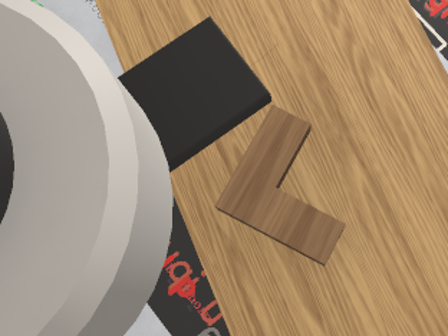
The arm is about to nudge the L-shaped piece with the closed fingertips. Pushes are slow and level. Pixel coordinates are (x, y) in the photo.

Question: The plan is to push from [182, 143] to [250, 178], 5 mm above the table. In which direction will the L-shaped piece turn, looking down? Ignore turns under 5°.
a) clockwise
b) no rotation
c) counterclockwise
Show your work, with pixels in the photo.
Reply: In the photo, it goes mostly right.
The center of mass is at [278, 190].
The push's line passes through the center of mass.
Pushing right, through the center of mass, slides it with almost no turn.
Answer: b
